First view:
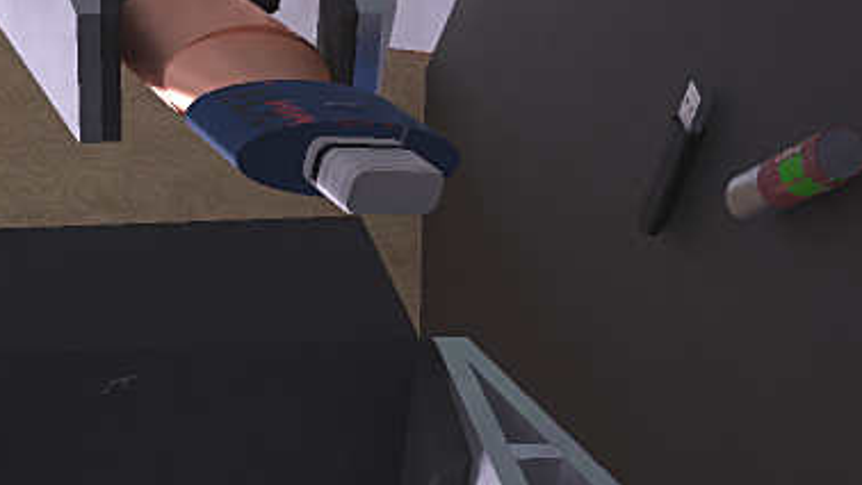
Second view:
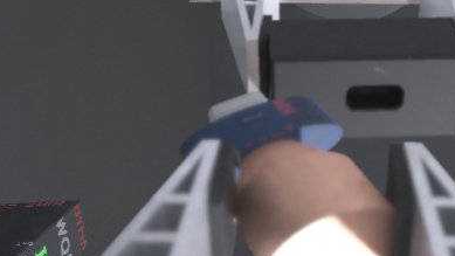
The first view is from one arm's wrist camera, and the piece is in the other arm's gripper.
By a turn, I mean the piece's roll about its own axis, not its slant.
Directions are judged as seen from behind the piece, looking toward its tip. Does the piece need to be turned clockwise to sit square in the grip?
Yes

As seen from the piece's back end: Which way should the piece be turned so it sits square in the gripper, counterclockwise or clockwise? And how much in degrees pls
Clockwise, 11°

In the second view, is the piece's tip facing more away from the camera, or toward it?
Away
